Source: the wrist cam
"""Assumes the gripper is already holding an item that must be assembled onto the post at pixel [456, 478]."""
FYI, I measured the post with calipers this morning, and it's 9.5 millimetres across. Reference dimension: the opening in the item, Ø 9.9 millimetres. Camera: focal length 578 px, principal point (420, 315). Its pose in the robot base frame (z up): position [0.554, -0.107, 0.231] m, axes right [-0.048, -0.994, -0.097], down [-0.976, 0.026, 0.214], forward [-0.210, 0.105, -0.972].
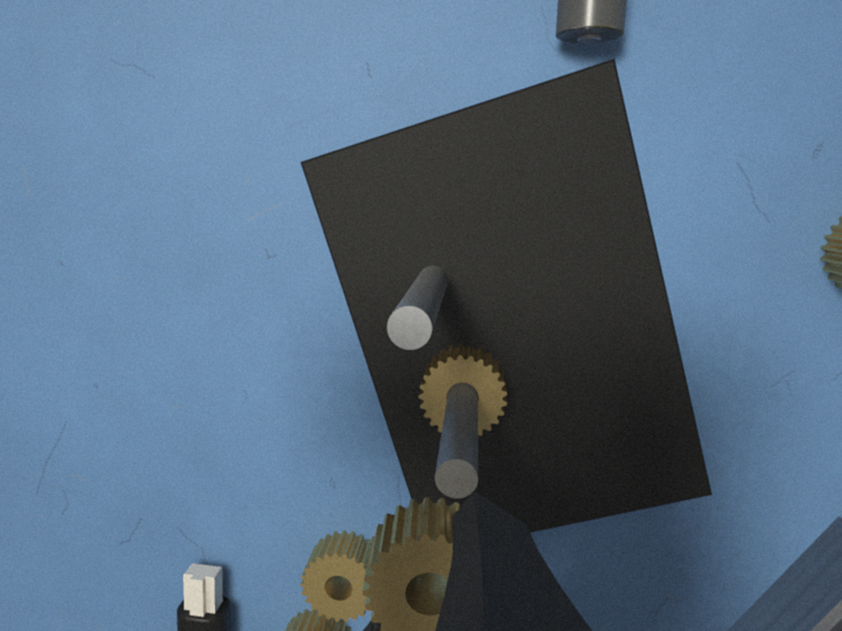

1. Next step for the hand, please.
Tilt the item's tail end 4° to the left, pivoting on its leading end. Shift the item 3.9 mm to the right and 17.0 mm nearer to the camera. Then slide it straight on.

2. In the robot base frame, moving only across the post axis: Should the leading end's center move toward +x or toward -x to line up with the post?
+x

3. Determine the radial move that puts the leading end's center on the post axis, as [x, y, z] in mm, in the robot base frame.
[16.3, -6.1, 0.0]

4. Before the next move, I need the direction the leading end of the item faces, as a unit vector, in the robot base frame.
[0.01, 0.06, -1.00]

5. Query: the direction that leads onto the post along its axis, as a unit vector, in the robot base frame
[0.00, 0.00, -1.00]

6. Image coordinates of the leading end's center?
(430, 552)

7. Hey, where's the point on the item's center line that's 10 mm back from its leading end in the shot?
(430, 581)

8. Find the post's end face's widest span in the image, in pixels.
43

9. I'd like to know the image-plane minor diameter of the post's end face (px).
39

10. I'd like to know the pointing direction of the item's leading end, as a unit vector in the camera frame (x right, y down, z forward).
[0.03, -0.22, 0.98]

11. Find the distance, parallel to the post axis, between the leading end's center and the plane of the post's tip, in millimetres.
3.0 mm

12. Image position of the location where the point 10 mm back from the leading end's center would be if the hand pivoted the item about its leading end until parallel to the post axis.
(427, 581)

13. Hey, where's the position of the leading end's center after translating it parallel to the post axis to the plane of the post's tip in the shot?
(432, 543)
